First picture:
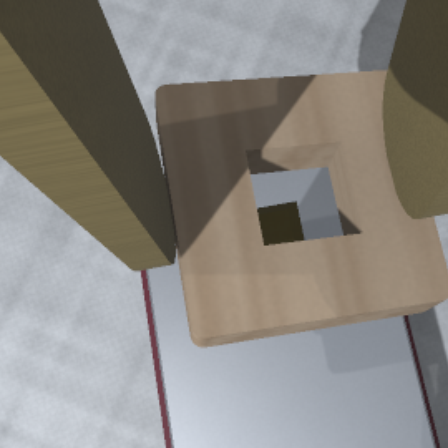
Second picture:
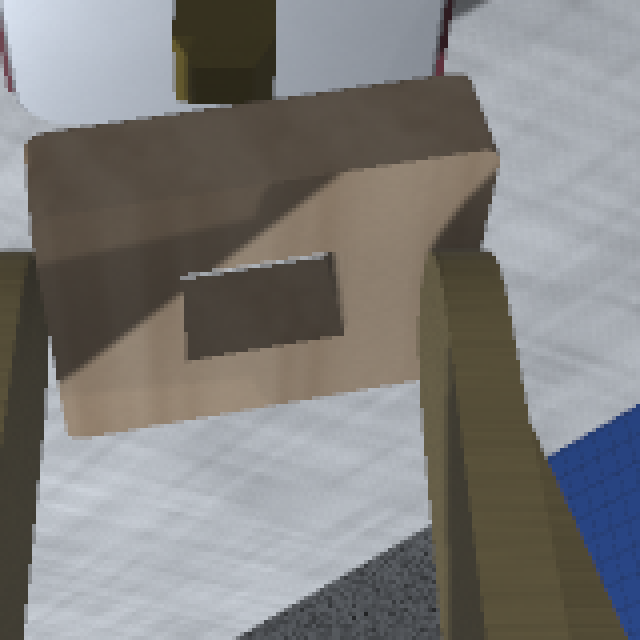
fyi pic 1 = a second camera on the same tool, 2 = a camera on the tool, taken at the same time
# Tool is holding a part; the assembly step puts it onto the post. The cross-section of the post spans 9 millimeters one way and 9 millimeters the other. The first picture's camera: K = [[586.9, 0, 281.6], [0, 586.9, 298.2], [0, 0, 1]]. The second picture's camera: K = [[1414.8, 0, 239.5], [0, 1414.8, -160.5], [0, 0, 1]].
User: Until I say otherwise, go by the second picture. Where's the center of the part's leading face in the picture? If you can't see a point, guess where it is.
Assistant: (250, 226)
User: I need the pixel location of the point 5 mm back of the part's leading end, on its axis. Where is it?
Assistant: (261, 279)
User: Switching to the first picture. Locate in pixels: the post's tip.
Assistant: (275, 226)
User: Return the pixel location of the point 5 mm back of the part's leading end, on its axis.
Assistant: (300, 199)
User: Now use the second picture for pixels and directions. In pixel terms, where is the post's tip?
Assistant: (224, 86)
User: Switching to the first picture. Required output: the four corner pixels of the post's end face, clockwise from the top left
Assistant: (256, 214), (287, 209), (293, 238), (262, 244)
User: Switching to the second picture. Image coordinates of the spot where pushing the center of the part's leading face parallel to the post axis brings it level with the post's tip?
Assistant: (249, 107)
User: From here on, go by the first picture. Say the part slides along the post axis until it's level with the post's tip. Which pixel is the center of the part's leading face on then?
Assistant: (292, 240)
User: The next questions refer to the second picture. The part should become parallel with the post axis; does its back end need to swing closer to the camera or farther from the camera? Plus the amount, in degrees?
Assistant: Closer, 1°
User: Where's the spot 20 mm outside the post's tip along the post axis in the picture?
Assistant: (222, 292)
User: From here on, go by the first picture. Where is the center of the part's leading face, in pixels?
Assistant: (293, 213)
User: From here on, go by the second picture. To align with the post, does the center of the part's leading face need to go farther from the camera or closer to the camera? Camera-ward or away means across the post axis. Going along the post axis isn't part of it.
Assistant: Closer
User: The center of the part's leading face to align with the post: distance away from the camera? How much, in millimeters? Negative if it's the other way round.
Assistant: -3.0
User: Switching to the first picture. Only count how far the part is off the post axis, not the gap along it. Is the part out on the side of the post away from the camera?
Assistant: No
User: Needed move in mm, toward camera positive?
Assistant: -2.5 mm
